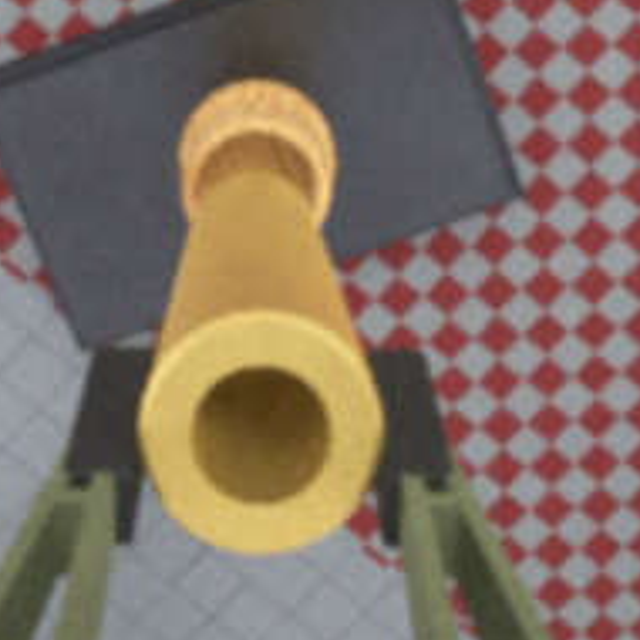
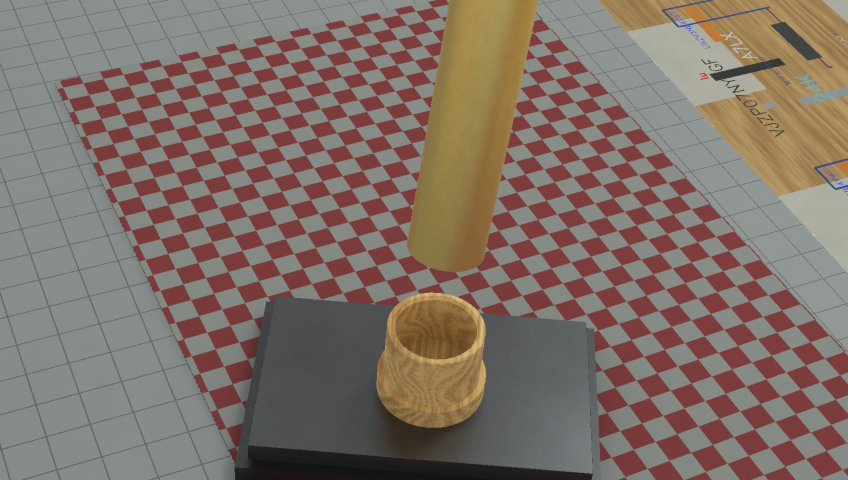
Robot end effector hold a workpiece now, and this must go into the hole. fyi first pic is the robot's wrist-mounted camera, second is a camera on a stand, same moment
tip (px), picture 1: (253, 234)
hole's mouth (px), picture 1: (256, 191)
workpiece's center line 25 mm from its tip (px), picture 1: (254, 258)
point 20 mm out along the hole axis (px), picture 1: (255, 223)
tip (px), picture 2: (445, 249)
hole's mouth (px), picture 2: (436, 326)
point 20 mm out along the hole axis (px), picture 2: (440, 281)
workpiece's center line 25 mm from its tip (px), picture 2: (459, 178)
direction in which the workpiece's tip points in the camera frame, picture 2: [-0.15, 0.83, 0.54]
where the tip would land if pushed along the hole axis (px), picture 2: (438, 322)
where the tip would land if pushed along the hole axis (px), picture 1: (255, 182)

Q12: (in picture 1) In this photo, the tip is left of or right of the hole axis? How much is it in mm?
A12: 0 mm

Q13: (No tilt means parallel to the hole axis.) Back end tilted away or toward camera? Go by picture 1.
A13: toward

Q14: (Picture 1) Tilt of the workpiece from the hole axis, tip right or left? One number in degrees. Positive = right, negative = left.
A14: -1

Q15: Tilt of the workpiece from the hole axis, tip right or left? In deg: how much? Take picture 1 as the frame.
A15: 1° left

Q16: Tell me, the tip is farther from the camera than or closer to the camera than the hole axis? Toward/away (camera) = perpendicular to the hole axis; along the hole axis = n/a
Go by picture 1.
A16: closer

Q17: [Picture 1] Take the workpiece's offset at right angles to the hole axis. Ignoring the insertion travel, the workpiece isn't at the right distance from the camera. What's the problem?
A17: It's too close to the camera.
